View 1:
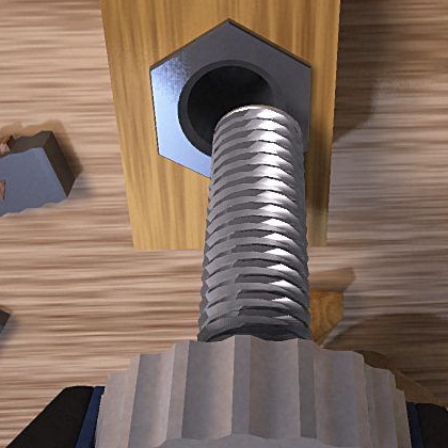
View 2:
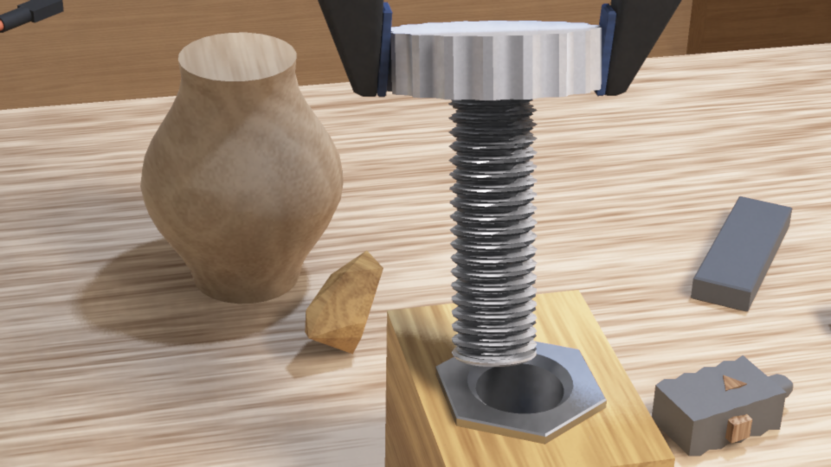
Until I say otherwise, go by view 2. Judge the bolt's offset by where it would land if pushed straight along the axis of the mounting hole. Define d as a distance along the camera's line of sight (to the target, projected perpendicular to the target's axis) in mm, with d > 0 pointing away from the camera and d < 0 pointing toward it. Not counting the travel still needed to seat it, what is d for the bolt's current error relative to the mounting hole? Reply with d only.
1
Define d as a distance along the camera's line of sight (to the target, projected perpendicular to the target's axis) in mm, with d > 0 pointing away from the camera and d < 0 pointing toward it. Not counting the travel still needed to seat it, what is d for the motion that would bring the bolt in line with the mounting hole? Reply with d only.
-1
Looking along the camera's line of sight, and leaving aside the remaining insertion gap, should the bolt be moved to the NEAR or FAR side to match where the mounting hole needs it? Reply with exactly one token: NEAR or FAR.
NEAR
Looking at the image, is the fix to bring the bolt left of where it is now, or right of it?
The fix is to bring it right.
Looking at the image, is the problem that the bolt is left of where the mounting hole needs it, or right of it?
It's left of it.
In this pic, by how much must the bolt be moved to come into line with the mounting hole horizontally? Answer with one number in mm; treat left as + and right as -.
-6 mm
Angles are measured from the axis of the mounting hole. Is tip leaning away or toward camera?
toward
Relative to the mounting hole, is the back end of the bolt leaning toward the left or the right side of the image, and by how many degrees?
Toward the left side, 4 degrees
